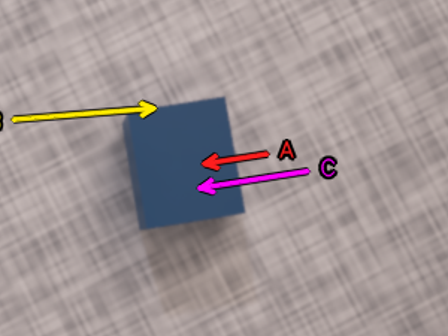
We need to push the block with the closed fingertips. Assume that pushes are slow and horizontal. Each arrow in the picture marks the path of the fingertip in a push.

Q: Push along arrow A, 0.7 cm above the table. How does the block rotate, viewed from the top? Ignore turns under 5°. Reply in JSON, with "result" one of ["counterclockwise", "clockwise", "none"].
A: {"result": "none"}
